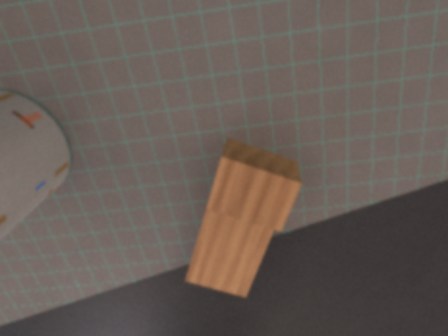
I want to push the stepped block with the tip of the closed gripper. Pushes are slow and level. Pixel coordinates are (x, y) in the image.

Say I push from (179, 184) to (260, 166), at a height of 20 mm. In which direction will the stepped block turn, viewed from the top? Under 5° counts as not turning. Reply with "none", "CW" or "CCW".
CW
